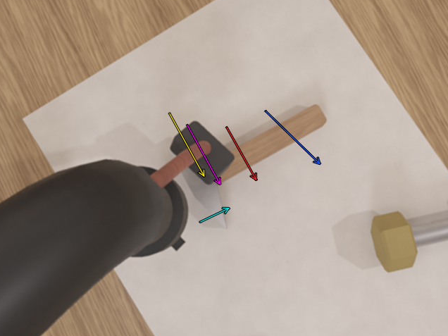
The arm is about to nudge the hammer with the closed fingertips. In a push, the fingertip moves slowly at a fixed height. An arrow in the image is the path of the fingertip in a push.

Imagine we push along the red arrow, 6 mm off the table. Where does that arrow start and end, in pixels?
From (226, 127) to (256, 179)

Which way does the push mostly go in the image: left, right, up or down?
down

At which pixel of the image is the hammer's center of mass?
(204, 175)

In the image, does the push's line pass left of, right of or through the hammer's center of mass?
Right of it

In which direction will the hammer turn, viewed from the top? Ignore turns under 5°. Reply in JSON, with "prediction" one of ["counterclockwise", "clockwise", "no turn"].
{"prediction": "clockwise"}
